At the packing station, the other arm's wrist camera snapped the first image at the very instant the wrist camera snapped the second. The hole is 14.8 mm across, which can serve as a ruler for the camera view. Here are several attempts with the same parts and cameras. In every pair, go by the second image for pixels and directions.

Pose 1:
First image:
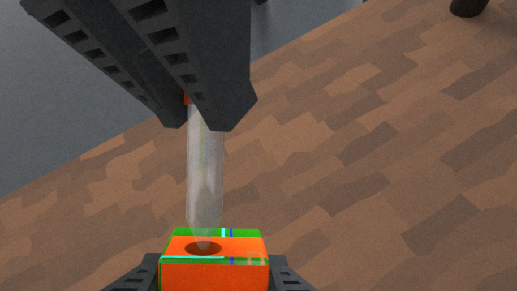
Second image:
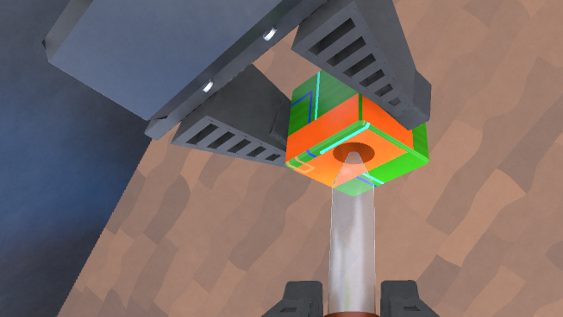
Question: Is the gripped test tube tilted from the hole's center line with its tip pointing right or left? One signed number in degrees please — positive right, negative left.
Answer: 0.0

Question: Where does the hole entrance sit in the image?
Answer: (353,153)

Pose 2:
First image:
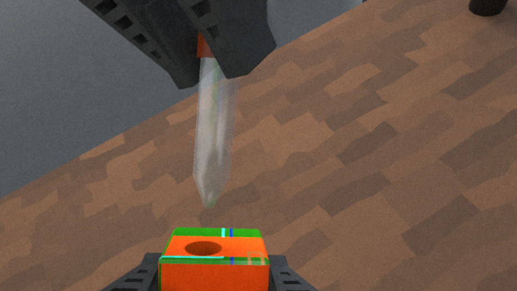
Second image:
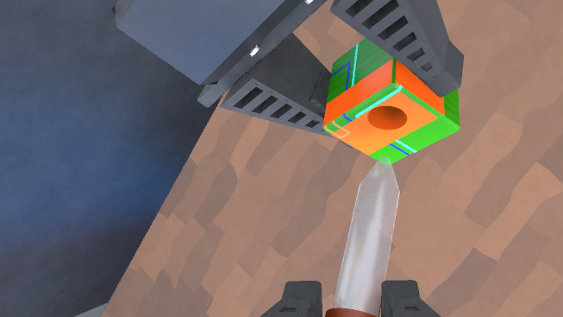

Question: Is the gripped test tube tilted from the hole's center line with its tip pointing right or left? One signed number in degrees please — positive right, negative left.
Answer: 6.3

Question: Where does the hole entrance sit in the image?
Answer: (387,118)

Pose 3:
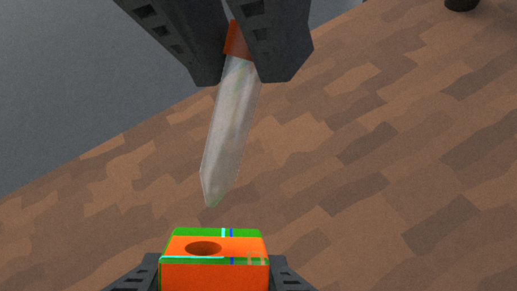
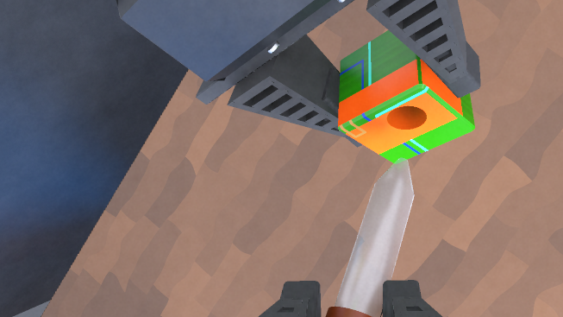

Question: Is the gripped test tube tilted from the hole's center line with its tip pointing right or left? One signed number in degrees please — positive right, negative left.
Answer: 16.7

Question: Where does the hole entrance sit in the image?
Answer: (406,118)
